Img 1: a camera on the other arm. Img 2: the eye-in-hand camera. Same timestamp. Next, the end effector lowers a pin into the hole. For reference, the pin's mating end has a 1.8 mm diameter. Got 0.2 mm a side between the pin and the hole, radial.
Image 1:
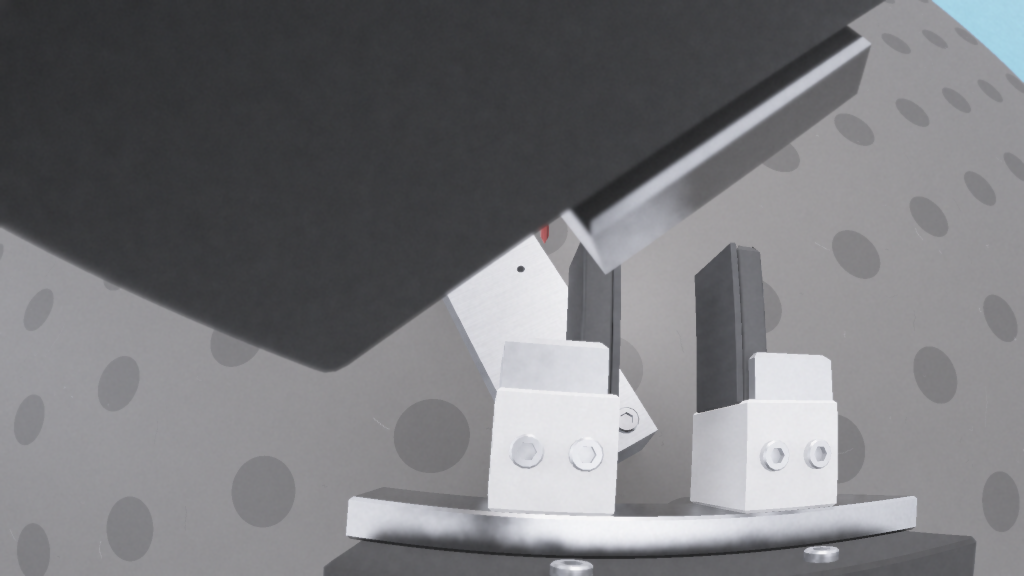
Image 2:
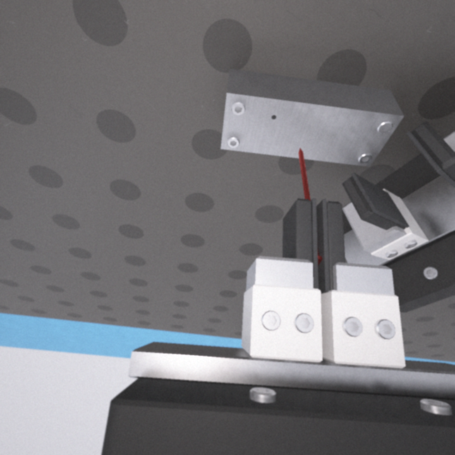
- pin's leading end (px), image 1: (544, 243)
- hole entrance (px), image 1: (520, 269)
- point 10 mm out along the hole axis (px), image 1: (519, 247)
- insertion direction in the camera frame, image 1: [0.04, 0.51, 0.86]
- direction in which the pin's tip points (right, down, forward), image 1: [0.04, 0.51, 0.86]
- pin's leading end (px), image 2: (300, 148)
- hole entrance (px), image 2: (273, 117)
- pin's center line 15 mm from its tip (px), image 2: (304, 175)
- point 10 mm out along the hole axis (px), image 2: (274, 131)
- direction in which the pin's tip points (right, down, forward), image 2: [0.05, -0.81, 0.58]
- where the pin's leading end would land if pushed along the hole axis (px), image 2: (295, 115)
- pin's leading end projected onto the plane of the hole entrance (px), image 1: (543, 291)

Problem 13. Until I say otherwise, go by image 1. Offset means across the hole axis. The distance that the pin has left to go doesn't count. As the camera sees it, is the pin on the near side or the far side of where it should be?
the near side

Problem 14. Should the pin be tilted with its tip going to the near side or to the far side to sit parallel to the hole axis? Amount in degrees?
0 deg

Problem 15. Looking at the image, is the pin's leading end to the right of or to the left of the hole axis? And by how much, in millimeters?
5.8 mm right

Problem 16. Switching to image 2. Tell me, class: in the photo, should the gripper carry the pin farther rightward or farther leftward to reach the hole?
It should carry it farther leftward.

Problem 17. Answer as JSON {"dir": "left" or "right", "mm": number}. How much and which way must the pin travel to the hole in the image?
{"dir": "left", "mm": 8.9}
